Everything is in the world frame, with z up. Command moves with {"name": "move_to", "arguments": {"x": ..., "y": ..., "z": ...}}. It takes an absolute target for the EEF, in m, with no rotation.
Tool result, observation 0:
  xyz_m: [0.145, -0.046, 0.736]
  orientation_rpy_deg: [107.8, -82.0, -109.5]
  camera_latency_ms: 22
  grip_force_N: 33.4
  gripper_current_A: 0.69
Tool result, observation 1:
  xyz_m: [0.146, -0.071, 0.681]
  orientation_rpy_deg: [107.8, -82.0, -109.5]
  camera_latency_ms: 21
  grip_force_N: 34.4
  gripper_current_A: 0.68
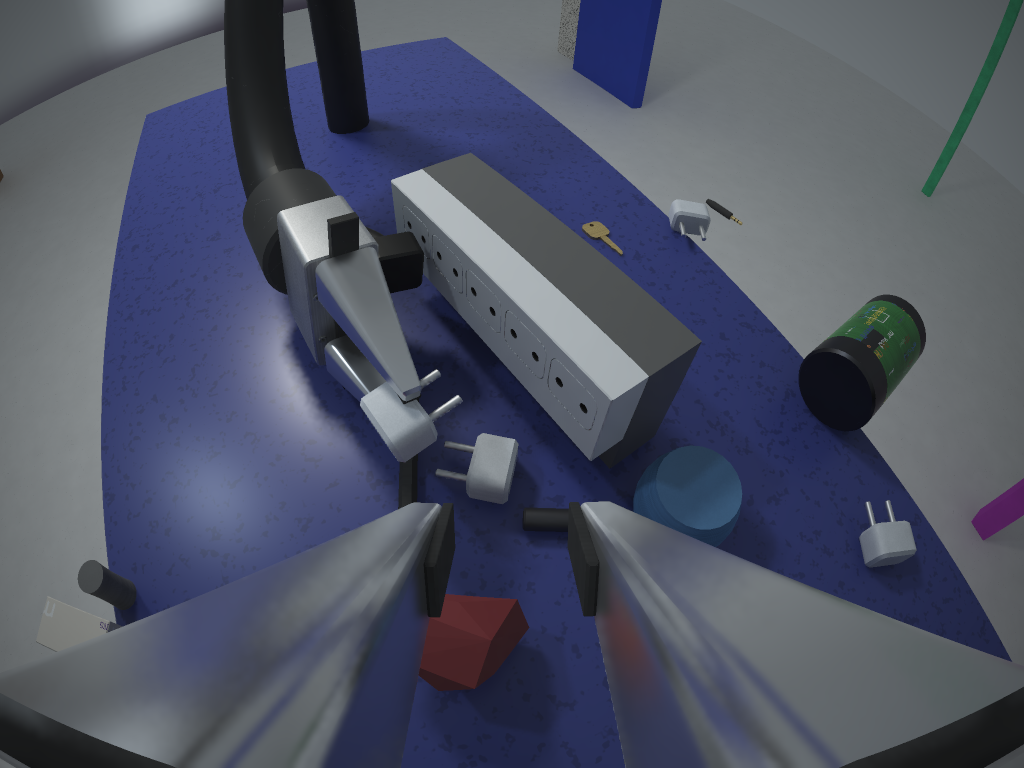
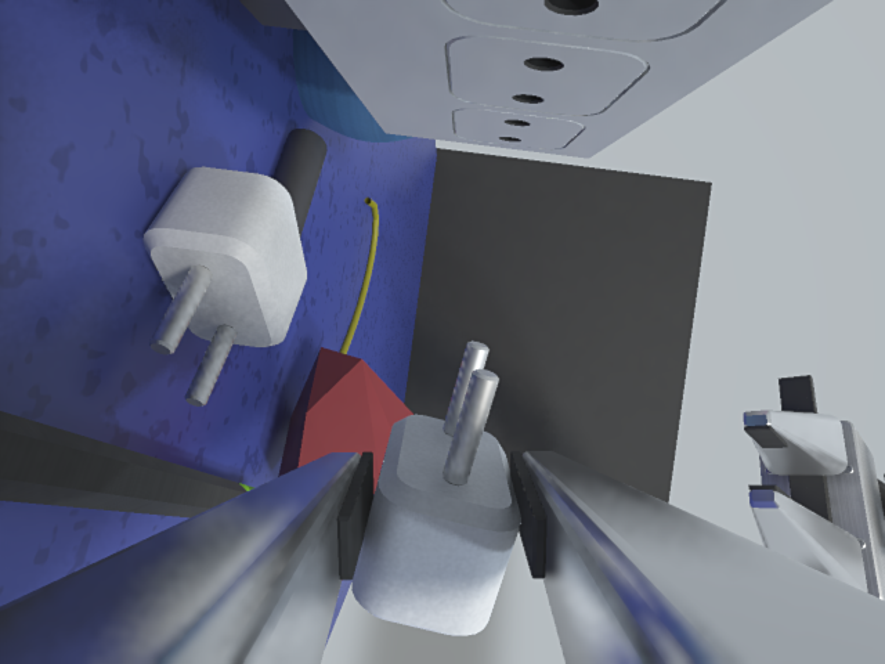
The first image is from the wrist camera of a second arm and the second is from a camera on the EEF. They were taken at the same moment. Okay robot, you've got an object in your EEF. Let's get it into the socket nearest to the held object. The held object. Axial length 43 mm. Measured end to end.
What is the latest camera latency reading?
21 ms

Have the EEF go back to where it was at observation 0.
{"name": "move_to", "arguments": {"x": 0.145, "y": -0.046, "z": 0.736}}

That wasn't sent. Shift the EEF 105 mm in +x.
{"name": "move_to", "arguments": {"x": 0.251, "y": -0.071, "z": 0.681}}
